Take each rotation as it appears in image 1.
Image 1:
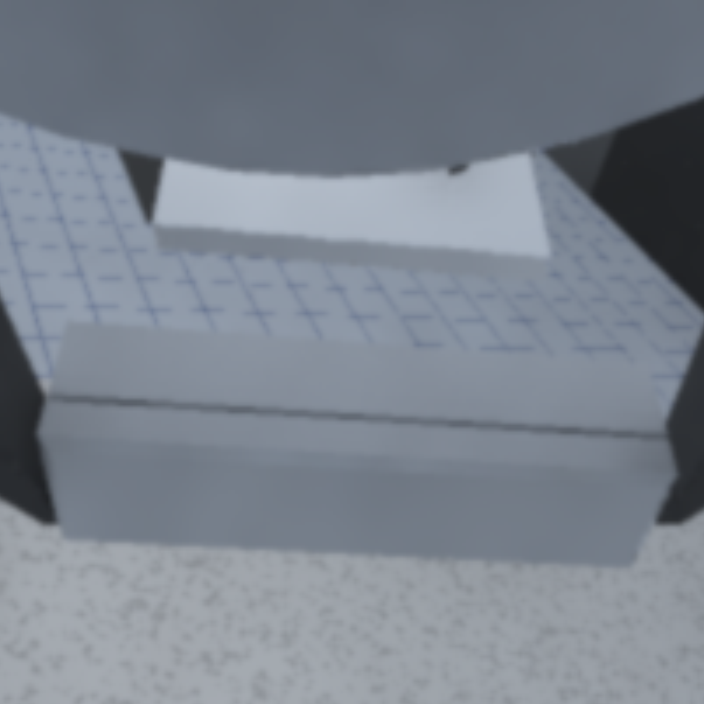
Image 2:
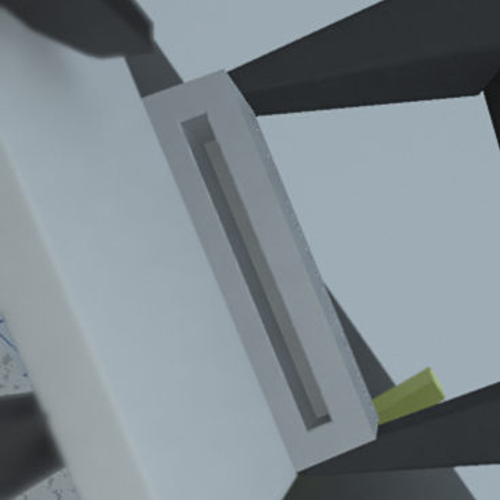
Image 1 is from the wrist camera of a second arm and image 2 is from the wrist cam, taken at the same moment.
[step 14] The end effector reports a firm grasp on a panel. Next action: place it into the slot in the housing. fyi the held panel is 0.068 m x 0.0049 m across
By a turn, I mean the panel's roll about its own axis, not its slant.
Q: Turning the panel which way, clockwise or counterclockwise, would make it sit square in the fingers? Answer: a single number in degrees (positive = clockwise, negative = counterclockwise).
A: -22
